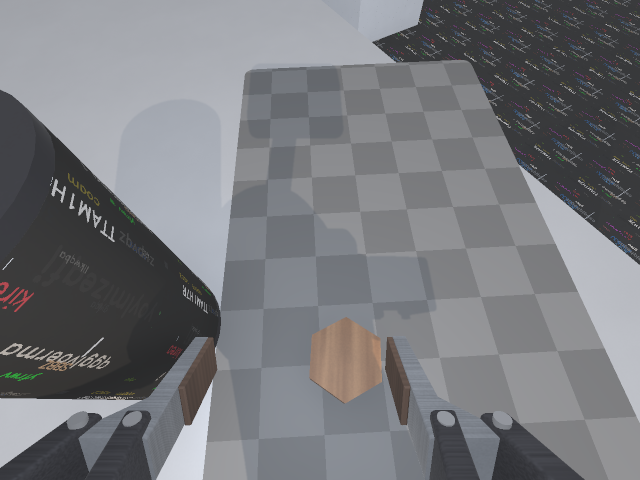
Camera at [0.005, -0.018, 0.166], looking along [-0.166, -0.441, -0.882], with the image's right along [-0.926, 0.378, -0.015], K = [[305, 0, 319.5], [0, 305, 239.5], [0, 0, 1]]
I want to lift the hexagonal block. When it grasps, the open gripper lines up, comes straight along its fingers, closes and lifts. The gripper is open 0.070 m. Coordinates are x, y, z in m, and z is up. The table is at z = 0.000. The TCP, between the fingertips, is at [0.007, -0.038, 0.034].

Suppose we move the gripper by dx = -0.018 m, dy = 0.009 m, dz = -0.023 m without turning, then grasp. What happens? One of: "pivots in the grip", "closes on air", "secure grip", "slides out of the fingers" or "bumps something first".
secure grip

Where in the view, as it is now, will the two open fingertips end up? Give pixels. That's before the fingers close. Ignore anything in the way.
[271, 363] and [419, 363]

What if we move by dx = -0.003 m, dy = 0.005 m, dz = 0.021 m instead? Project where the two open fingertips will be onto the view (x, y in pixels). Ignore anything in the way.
[209, 354] and [411, 353]

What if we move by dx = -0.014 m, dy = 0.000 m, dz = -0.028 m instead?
[260, 350] and [400, 349]
